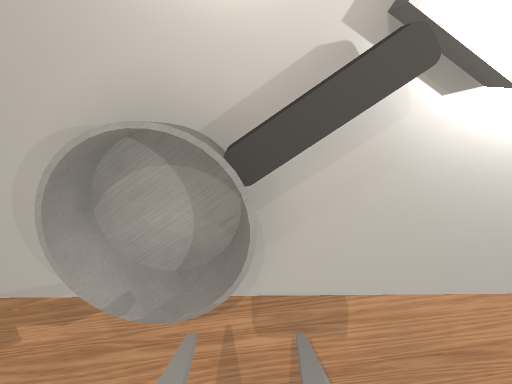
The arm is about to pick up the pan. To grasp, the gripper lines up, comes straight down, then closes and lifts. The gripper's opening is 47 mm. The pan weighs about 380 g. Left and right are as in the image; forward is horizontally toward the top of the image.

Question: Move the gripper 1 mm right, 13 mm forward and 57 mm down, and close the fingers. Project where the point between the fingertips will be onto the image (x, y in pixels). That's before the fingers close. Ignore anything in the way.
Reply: (251, 252)

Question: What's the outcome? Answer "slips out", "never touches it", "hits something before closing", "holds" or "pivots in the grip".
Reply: pivots in the grip
